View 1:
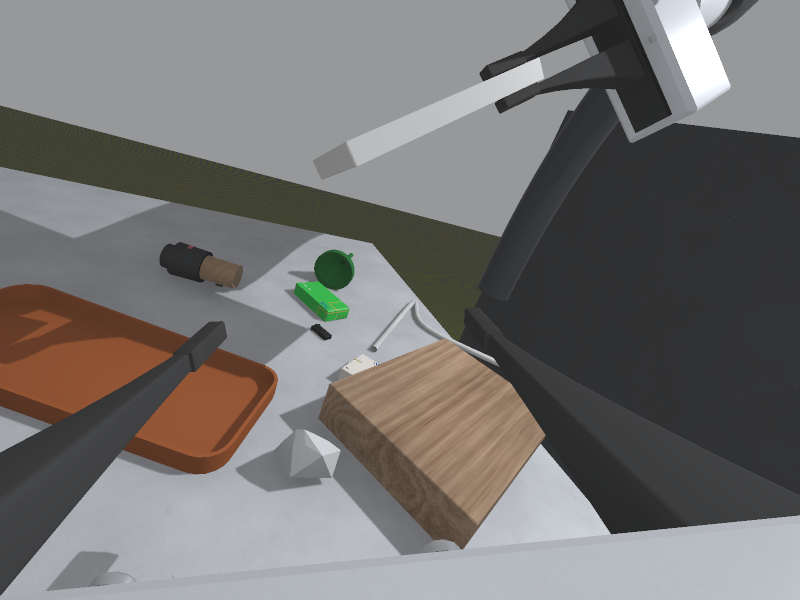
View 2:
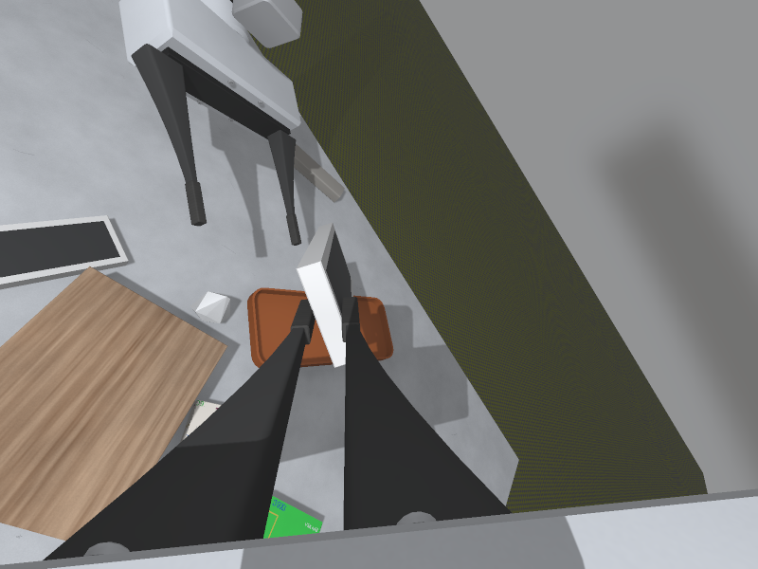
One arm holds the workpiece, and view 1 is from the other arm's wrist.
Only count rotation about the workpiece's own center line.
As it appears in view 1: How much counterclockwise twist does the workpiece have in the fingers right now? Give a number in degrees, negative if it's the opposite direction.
-15

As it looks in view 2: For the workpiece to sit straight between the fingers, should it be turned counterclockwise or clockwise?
Clockwise

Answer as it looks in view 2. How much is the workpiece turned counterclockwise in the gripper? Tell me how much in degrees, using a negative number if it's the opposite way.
15

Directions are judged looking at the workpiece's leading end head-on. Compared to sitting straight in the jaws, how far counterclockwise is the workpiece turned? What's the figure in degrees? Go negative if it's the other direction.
-15
